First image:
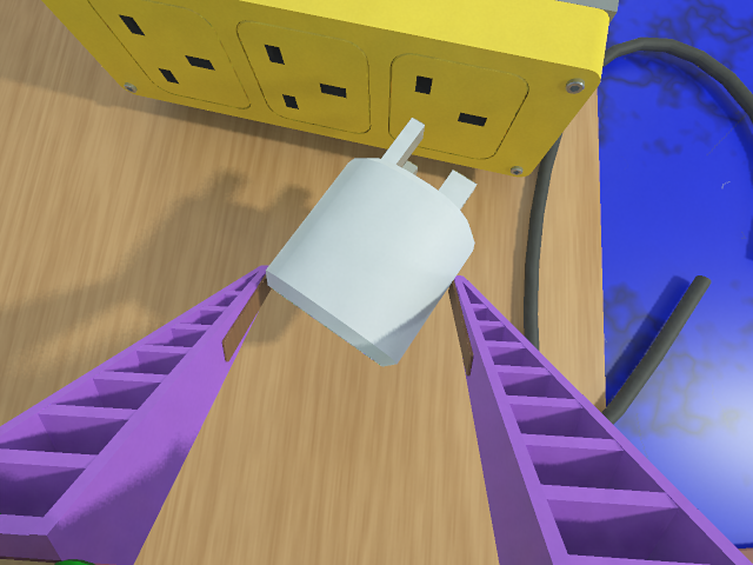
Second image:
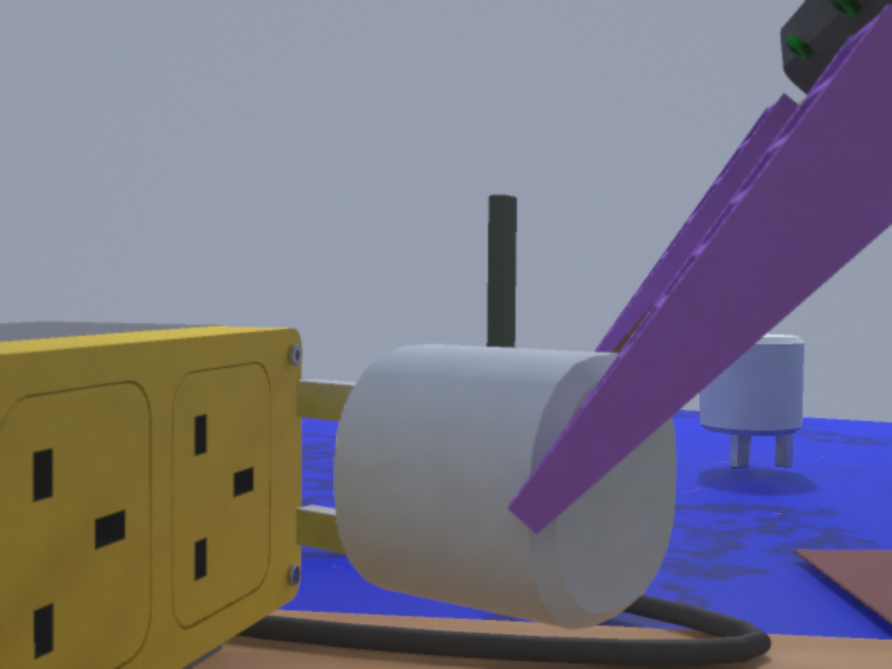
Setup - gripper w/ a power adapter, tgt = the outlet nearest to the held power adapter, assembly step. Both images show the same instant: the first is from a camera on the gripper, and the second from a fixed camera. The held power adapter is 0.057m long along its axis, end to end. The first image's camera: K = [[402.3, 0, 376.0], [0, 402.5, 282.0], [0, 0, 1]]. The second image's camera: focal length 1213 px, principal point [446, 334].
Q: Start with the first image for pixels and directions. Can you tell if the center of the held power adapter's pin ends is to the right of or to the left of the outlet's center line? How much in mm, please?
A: Right, 1.5 mm

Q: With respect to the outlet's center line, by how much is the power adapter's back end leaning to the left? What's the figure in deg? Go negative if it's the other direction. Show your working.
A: Tip at [442, 165]
50 mm back along its center line: [342, 305]
If it were straight, that would be at [404, 333]
The difference has a component of 66.7 px to the left
At about 3.71 px/mm, that's 66.7 / 3.71 = 18.0 mm
Its back end leans asin(18.0 / 50) = 21° that way, so its tip points to the right
=> 21

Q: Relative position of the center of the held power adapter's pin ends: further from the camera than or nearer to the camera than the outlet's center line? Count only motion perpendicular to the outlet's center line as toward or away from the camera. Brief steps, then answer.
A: The first image: tip at [442, 165], outlet at [449, 114]
The second image: tip at [339, 454], outlet at [225, 488]
Let g be the gap along the axis, d the offset away from the first image's camera, and s the offset to the right in the first image
s ≈ 1.5 mm
In the first image it looks 13.7 mm out along the axis: 0.81 g + 0.58 d = 13.7
In the second image it looks -7.3 mm across the axis (down is positive): 0.98 d - 0.22 s = -7.3
Solving: g = 22.0 mm, d = -7.1 mm
=> Nearer

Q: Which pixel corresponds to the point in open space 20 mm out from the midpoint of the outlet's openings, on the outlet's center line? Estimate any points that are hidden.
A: [436, 170]

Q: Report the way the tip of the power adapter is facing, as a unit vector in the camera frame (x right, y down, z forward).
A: [0.57, -0.80, 0.17]

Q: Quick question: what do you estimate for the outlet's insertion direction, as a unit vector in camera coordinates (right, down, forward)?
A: [0.24, -0.95, 0.20]

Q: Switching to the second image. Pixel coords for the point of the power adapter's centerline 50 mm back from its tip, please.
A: [579, 485]

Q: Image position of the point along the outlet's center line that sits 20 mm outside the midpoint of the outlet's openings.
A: [326, 494]

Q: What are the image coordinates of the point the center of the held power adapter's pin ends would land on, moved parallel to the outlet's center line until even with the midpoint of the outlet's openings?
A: [228, 448]

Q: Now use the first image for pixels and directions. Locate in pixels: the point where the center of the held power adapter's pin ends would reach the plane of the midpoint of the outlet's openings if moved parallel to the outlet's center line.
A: [457, 101]
